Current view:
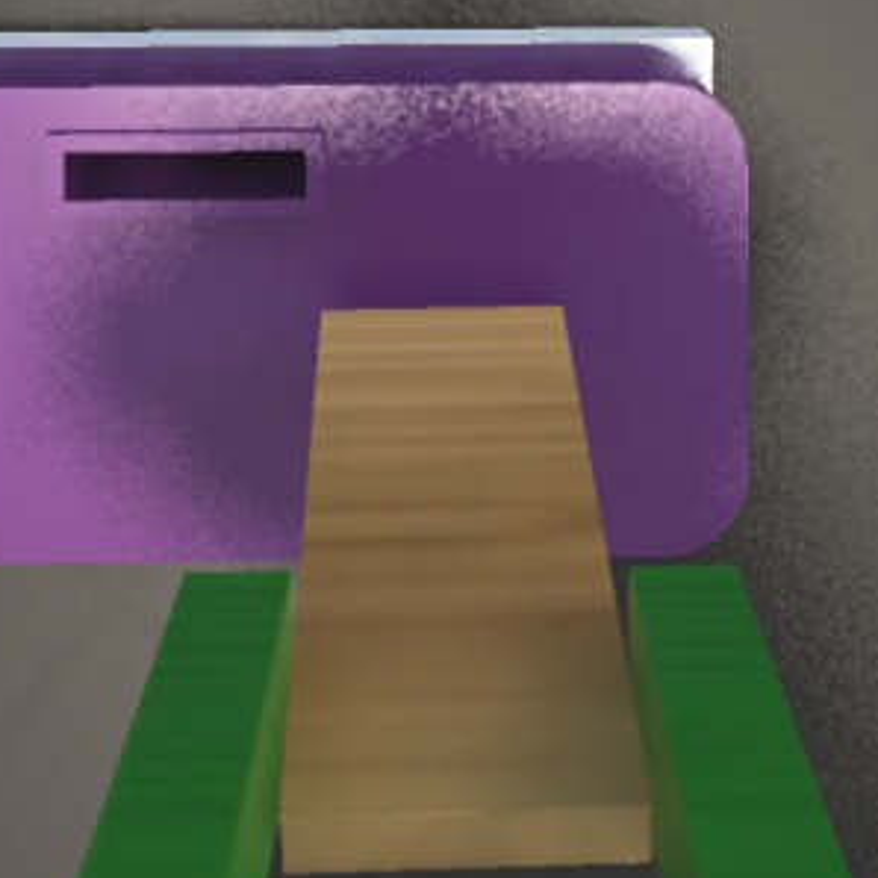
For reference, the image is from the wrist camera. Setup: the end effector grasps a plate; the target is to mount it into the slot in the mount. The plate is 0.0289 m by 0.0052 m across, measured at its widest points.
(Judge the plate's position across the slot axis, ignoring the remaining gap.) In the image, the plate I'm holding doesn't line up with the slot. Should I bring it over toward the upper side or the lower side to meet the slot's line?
upper
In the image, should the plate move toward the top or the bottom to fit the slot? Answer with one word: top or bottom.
top
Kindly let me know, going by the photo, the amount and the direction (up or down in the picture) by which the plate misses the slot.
Down, 17 mm
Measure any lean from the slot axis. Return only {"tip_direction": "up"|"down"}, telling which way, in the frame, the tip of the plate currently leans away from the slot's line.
{"tip_direction": "up"}
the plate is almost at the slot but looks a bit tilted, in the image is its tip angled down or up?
its tip is angled up.
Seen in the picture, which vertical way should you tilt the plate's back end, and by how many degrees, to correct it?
Up, 12°
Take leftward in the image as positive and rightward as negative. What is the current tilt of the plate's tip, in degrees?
2°
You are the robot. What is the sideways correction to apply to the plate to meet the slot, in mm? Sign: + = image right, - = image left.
-32 mm
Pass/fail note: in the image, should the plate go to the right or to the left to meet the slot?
To the left
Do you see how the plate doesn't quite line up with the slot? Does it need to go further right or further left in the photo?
It needs to go further left.
